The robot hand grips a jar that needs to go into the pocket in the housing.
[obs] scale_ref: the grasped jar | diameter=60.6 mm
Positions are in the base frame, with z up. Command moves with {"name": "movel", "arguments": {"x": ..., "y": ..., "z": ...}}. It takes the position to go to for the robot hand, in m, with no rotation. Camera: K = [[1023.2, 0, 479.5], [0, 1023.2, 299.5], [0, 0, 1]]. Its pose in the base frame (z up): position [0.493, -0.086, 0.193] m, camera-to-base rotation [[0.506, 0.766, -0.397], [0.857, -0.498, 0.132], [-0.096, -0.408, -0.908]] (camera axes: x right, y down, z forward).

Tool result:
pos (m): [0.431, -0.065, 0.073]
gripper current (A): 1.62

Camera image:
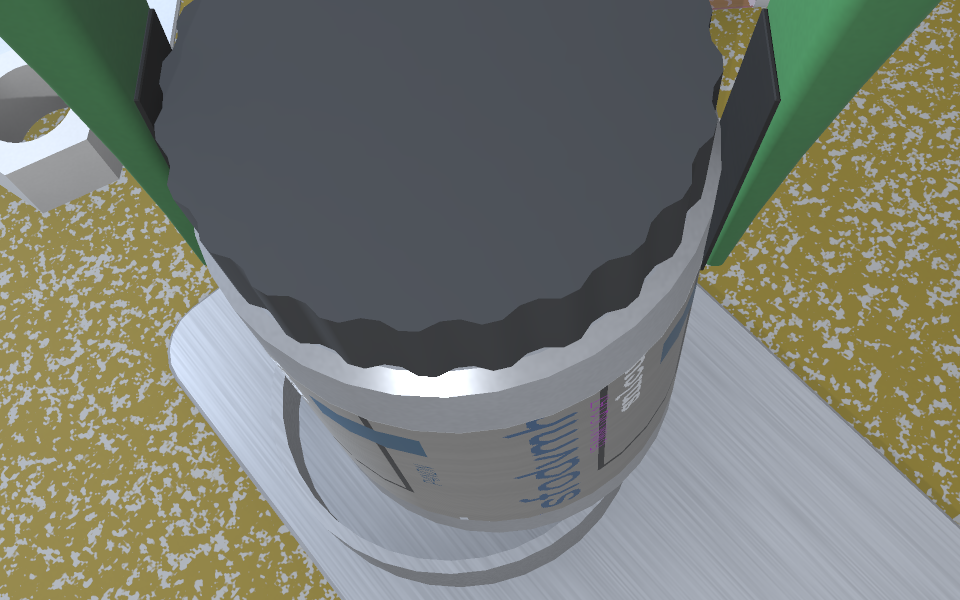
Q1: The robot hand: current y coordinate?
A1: -0.065
